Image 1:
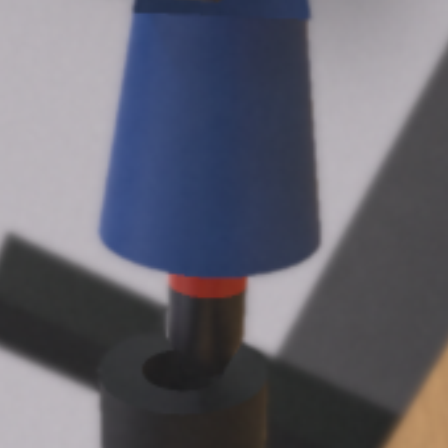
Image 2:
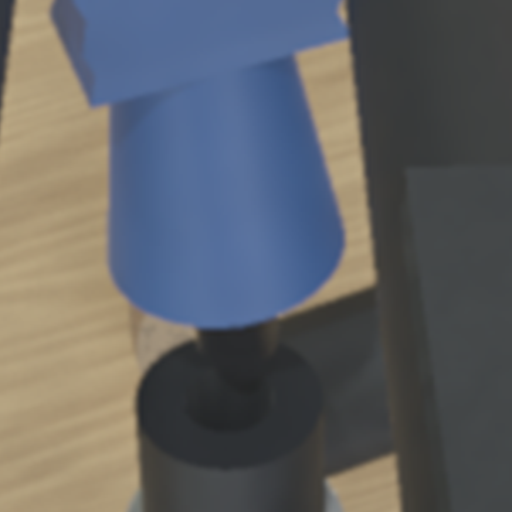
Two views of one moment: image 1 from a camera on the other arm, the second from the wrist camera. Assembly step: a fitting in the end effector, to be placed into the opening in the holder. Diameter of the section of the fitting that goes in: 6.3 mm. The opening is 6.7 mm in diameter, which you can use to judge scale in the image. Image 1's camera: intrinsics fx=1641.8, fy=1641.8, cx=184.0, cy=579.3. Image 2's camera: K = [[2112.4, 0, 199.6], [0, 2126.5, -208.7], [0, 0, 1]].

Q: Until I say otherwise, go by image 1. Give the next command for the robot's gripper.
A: Tilt the fitting's rear end 4° toward the viewer, pivoting on its leading end. Move the fitting 1.7 mm to the left and 1.6 mm away from the viewer. Then push it straight in.
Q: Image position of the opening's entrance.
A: [183, 369]
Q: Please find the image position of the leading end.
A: [203, 367]
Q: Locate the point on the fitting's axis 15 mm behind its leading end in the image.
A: [212, 187]
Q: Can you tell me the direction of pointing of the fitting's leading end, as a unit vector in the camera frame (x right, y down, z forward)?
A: [-0.04, 0.83, 0.55]
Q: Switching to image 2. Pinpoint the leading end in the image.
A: [242, 365]
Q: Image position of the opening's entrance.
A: [228, 398]
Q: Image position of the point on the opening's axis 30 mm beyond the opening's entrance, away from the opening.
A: [214, 60]
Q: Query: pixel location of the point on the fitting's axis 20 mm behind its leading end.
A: [213, 146]
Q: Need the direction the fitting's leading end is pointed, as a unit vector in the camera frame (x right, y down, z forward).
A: [0.11, 0.88, 0.46]
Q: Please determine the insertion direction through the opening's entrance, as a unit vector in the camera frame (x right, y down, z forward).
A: [0.04, 0.88, 0.47]
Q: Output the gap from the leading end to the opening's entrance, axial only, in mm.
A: 1.2
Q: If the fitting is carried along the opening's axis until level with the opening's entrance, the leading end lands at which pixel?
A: [242, 377]
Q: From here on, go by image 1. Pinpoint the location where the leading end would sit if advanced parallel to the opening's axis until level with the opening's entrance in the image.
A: [203, 380]
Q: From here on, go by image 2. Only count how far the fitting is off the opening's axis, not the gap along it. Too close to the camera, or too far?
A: Too far.
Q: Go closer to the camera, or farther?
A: Closer.
